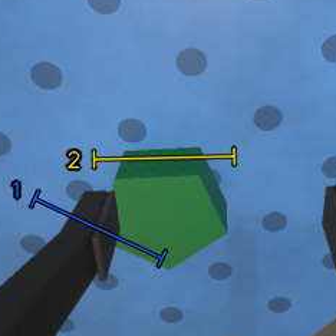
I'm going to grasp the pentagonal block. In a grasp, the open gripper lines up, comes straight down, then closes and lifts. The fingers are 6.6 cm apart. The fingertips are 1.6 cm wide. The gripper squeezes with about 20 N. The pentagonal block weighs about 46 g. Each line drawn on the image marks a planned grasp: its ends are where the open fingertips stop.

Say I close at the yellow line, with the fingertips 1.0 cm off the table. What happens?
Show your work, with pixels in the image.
Open fingertips: (94, 159) and (234, 156)
Way in: clear.
The fingers overlap it by 1.1 cm from their tips.
Width at the pads: 4.0 cm
Once gripped, the pads press on it about 20° from head-on.
Weight: about 46 g
Center of mass: (165, 205), 2.5 cm horizontally from the middle of where it's gripped
The pads can hold that.
Answer: It's held firmly, and lifts cleanly.
